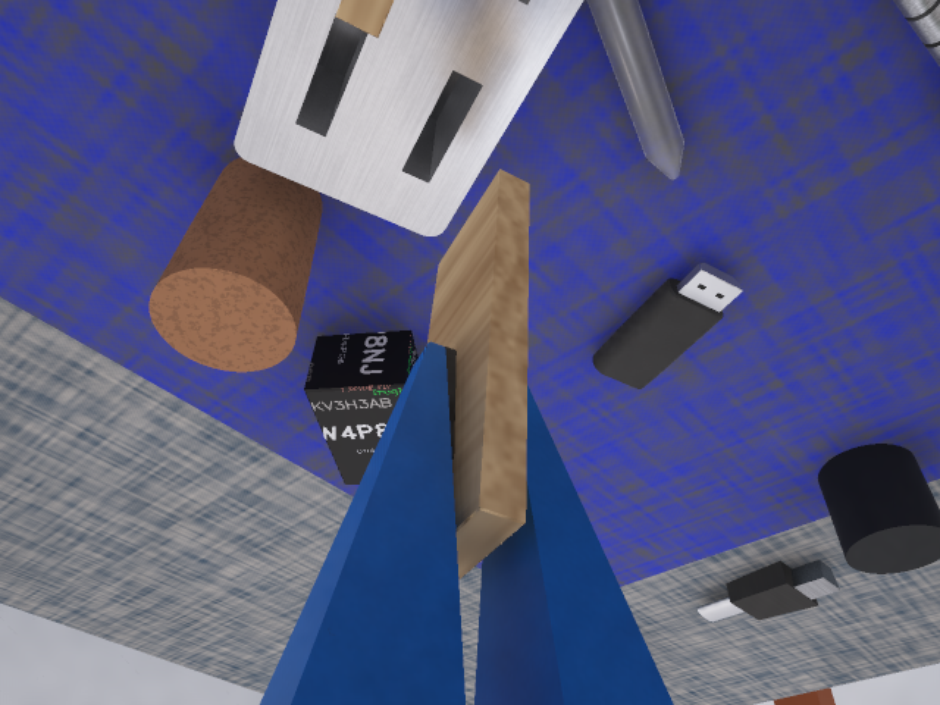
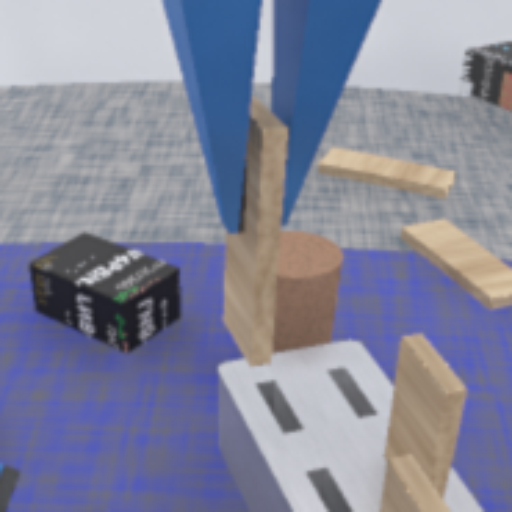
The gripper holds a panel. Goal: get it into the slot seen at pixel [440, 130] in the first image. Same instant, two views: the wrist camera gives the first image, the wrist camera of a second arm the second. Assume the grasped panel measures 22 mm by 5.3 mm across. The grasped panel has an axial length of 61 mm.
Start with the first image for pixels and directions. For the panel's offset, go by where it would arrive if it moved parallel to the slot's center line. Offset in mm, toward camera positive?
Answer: -4.0 mm

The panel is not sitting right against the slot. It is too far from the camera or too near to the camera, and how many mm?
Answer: Too far from the camera, by 4.0 mm.

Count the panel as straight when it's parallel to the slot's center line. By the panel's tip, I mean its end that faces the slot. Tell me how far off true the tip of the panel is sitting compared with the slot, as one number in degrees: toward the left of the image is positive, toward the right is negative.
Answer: -1.9°

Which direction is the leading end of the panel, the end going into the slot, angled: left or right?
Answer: right

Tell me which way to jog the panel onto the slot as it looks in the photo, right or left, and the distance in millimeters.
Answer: Left, 8.3 millimeters
